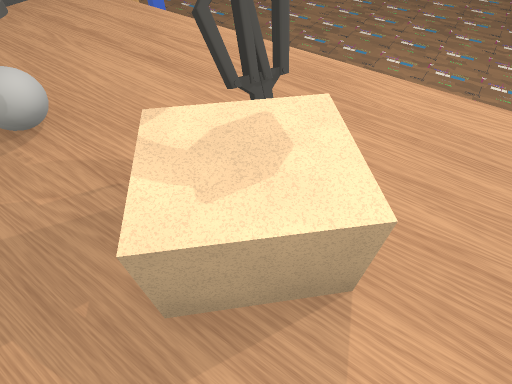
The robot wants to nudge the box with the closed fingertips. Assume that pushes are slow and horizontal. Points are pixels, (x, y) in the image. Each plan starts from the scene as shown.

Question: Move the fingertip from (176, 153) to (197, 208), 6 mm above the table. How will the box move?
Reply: It slides, and turns counterclockwise by about 15° (seen from above).

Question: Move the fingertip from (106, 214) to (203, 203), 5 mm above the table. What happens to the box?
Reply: It slides, and turns clockwise by about 10° (seen from above).

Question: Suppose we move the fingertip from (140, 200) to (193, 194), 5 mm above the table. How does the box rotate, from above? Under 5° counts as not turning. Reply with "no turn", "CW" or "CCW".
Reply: CW

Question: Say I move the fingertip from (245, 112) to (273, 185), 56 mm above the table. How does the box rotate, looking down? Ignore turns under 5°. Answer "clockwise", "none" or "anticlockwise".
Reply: clockwise

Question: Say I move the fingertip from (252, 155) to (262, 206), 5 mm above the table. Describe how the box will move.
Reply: It slides, and turns clockwise by about 5° (seen from above).
